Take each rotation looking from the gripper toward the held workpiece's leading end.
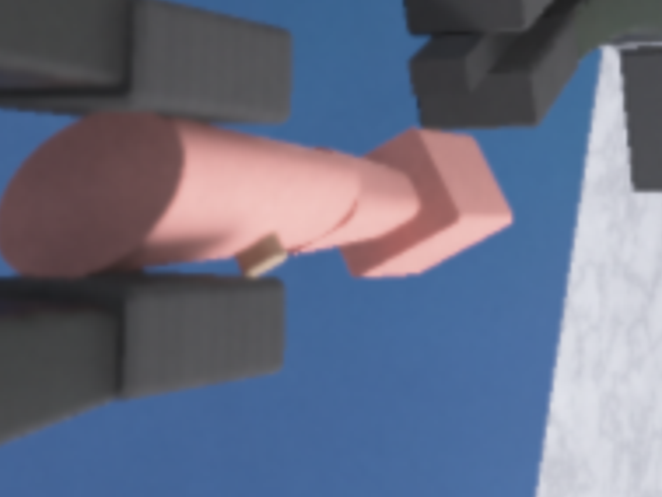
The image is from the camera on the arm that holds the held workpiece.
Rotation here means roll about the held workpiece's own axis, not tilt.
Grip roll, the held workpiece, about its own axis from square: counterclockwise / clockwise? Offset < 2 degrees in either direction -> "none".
Counterclockwise
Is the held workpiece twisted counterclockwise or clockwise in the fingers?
Counterclockwise
